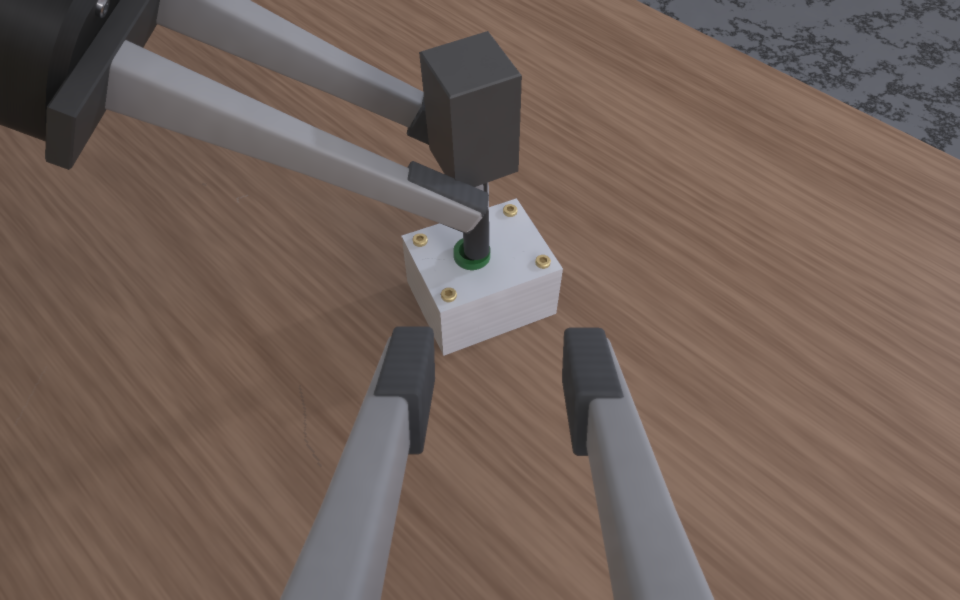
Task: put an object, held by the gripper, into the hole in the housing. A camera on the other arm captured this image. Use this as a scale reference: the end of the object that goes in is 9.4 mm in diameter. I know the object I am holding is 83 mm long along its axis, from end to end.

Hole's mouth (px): [472, 250]
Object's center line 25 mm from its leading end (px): [475, 204]
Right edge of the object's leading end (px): [489, 249]
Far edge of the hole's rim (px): [471, 240]
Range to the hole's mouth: 26.9 cm
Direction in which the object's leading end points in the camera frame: [0.01, 0.56, 0.83]
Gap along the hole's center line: 2.7 mm
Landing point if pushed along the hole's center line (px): [476, 254]
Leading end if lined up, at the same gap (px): [471, 245]

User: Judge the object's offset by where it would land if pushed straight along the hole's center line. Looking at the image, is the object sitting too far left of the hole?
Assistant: No

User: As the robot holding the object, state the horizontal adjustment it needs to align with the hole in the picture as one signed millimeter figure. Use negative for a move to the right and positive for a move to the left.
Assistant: +1.8 mm

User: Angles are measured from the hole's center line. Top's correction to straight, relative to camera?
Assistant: 3° away from the camera.

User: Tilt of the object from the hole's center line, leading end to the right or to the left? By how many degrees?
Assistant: 1° right

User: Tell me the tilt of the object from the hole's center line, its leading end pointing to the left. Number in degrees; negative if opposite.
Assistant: -1

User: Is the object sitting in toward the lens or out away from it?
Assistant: in
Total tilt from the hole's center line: 3°
